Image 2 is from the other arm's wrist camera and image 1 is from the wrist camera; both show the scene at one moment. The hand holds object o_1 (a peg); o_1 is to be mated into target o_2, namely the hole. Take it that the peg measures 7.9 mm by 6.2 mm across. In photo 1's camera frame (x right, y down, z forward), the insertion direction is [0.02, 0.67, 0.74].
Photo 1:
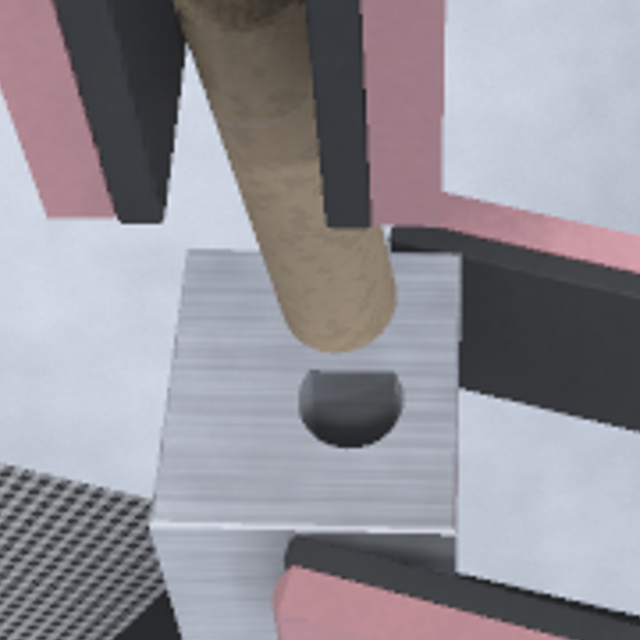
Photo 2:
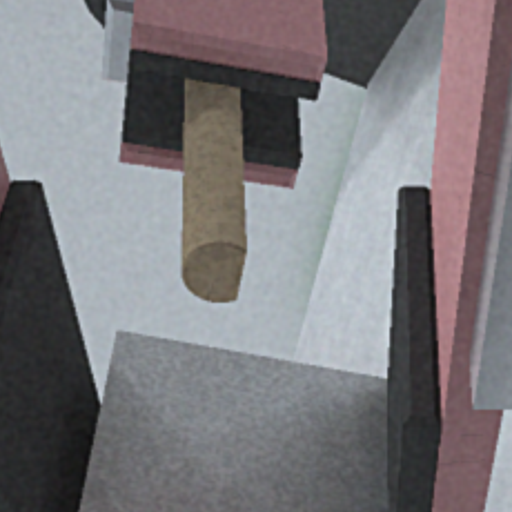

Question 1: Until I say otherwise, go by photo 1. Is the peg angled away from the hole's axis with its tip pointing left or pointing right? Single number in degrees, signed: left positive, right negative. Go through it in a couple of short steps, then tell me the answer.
Tip at (339, 300)
30 mm back along its center line: (269, 56)
If it were straight, that would be at (315, 18)
The difference has a component of 48.7 px left
At about 18.23 px/mm, that's 48.7 / 18.23 = 2.7 mm
Its tail end leans asin(2.7 / 30) = 5° that way, so its tip points right
Answer: -5
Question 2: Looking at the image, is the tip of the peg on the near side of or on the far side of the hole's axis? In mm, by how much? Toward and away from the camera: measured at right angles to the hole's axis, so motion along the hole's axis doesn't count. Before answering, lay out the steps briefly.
Photo 1: tip at (339, 300), hole at (350, 399)
Photo 2: tip at (220, 275), hole at (223, 410)
Let g be the gap along the axis, d the offset away from photo 1's camera, and s the offset to the right in photo 1
s ≈ -0.2 mm
In photo 1 it looks 6.6 mm out along the axis: 0.46 g + 0.89 d = 6.6
In photo 2 it looks 13.7 mm out along the axis: 0.76 g - 0.14 d + 0.63 s = 13.7
Solving: g = 17.9 mm, d = -1.8 mm
Answer: Near side, 1.8 mm
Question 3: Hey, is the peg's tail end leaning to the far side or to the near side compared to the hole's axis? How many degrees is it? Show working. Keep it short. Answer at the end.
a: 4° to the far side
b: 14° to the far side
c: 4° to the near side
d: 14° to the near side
Tip at (339, 300)
30 mm back along its center line: (269, 56)
If it were straight, that would be at (315, 18)
The difference has a component of 31.9 px to the near side
At about 14.03 px/mm, that's 31.9 / 14.03 = 2.3 mm
Its tail end leans asin(2.3 / 30) = 4° that way, so its tip points to the far side
Answer: c
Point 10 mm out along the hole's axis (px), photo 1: (345, 333)
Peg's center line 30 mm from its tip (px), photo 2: (217, 117)
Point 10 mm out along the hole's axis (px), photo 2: (232, 332)
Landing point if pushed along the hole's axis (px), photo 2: (203, 406)
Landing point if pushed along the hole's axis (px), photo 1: (350, 422)
